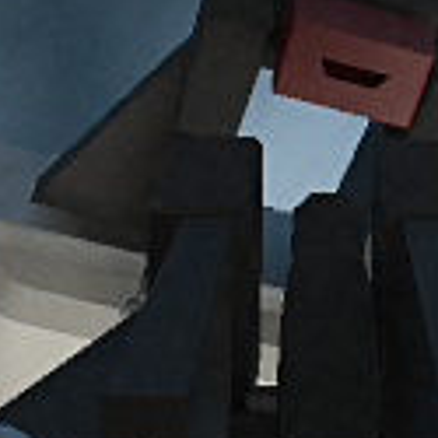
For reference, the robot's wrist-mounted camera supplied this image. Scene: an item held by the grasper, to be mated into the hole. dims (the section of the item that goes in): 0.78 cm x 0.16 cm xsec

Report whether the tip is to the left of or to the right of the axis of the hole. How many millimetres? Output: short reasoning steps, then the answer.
Tip at (327, 195), hole at (353, 74)
Gap along the axis ≈ 11.6 mm
Pushed straight in, it lands at (326, 142)
Its miss has a component of 29.9 px to the left
Scale that way ≈ 8.06 px/mm
Offset = 29.9 / 8.06 = 3.7 mm
So: 3.7 mm left
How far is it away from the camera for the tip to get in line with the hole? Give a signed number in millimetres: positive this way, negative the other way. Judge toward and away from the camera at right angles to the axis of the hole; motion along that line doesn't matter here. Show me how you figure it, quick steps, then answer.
Tip at (327, 195), hole at (353, 74)
Gap along the axis ≈ 11.6 mm
Pushed straight in, it lands at (326, 142)
Its miss has a component of 66.2 px further from the camera
Scale that way ≈ 7.08 px/mm
Offset = 66.2 / 7.08 = 9.4 mm
So: -9.4
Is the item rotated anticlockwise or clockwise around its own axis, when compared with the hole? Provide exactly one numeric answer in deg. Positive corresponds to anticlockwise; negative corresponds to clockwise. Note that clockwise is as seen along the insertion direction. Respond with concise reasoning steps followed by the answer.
Across its tip, its midline runs from (311, 195) to (342, 195)
Matched to the hole, that would run from (312, 191) to (341, 199)
So it's rolled about 16° anticlockwise
So: 16
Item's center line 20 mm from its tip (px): (327, 322)
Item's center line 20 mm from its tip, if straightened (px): (329, 312)
